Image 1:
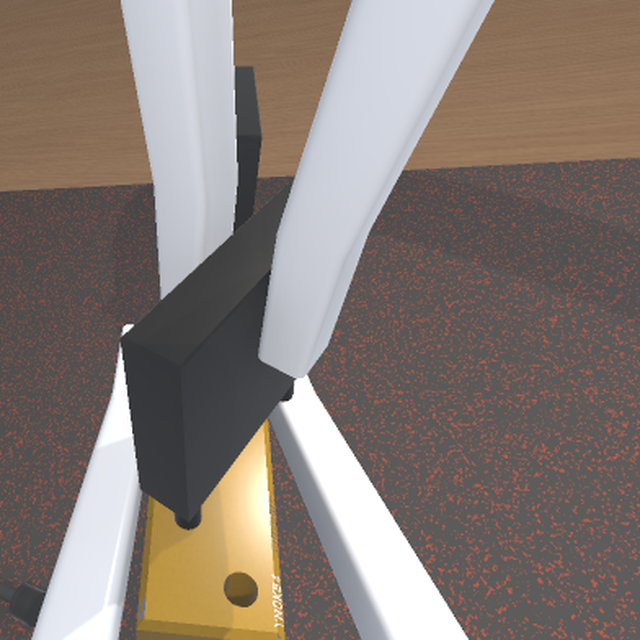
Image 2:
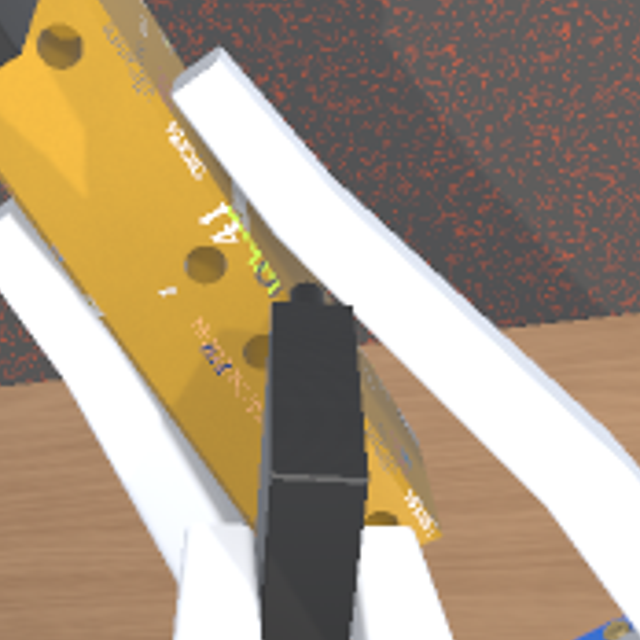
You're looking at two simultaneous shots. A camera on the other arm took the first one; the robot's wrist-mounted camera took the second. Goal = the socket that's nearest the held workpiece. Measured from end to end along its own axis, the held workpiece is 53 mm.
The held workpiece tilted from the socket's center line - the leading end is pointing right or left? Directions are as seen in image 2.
Right

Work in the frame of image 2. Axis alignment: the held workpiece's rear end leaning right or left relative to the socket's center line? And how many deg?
3° left

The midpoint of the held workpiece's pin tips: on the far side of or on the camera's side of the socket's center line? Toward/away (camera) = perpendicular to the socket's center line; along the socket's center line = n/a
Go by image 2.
Camera's side

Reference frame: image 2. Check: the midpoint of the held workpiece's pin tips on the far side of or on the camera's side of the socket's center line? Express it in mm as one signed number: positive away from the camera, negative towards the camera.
-8.5

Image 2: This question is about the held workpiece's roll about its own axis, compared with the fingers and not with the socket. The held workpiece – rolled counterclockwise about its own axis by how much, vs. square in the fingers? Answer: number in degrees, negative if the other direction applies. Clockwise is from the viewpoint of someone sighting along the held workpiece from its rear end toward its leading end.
0

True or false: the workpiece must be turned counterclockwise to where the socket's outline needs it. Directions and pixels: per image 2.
True

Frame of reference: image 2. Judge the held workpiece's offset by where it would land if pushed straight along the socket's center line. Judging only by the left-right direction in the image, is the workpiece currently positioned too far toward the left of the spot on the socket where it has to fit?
Yes

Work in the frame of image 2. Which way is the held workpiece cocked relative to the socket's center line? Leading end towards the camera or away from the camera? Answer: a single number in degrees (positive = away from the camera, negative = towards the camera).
-1

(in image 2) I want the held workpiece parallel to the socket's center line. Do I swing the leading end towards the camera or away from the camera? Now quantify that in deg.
1° away
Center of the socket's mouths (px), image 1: x=238, y=494
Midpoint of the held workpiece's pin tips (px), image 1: x=238, y=451
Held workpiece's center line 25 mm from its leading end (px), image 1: x=240, y=372
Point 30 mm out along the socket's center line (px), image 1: x=252, y=398
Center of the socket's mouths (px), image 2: x=324, y=442
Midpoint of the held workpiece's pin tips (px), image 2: x=297, y=405
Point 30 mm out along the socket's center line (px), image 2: x=343, y=564
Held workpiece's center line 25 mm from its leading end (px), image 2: x=299, y=507
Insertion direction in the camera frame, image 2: [0.01, -0.49, 0.87]
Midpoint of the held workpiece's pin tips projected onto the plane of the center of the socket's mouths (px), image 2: x=296, y=399
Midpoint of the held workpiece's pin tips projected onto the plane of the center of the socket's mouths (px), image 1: x=238, y=456
